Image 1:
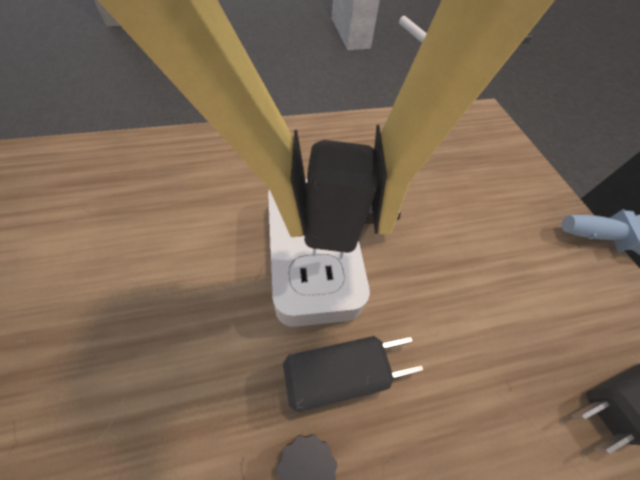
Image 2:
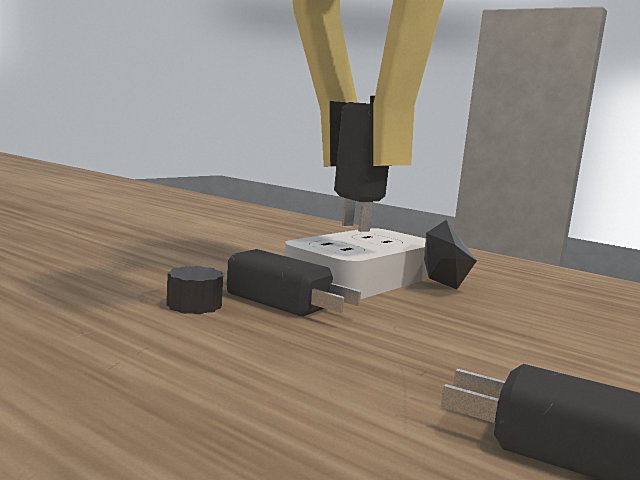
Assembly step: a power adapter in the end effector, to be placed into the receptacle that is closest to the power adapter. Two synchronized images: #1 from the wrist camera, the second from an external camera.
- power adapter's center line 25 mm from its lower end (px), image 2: x=361, y=178
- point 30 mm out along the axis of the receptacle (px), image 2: x=342, y=186

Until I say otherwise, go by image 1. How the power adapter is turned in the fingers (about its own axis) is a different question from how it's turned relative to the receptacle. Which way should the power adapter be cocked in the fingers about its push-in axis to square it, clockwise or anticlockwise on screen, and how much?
anticlockwise, 5°

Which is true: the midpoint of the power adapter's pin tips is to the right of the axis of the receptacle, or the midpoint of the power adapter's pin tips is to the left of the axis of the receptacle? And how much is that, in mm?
4 mm right

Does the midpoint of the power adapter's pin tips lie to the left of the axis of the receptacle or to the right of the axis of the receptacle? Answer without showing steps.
right
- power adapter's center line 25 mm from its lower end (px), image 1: x=333, y=222
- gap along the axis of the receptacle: 9 mm
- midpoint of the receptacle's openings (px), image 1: x=316, y=273
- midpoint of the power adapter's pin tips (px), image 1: x=327, y=252
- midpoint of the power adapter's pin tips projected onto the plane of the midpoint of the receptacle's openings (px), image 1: x=326, y=261

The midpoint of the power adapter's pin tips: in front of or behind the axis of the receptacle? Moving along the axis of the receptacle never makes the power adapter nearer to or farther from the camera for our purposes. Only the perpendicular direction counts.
behind

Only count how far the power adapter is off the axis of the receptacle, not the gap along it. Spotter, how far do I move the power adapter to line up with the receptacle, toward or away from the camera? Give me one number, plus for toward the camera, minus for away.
+8 mm

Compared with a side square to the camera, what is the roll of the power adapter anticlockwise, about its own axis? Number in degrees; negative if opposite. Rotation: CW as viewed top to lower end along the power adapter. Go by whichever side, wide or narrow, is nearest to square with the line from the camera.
+4
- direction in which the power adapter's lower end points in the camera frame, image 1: [-0.07, 0.52, 0.85]
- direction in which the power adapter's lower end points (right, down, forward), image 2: [-0.09, 0.97, 0.22]
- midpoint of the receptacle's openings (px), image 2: x=336, y=246
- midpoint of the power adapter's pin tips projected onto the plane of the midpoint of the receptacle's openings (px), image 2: x=353, y=247
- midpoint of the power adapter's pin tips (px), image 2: x=355, y=229

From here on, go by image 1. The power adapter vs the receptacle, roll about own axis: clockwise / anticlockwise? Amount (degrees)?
13° clockwise

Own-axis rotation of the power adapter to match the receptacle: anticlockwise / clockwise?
anticlockwise

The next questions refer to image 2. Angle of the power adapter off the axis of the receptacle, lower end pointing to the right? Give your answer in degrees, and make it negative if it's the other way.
-1

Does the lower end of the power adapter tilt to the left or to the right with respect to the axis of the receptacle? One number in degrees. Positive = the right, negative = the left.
-1
